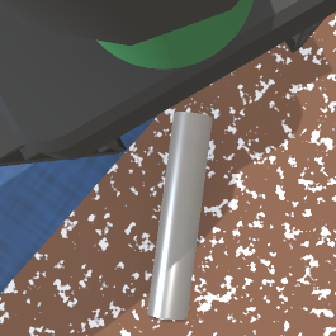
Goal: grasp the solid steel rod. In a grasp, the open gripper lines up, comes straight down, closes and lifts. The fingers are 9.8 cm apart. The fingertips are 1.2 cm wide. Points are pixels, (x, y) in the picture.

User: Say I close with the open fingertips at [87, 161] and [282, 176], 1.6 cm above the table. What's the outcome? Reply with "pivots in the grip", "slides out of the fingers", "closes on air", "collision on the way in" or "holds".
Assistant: slides out of the fingers
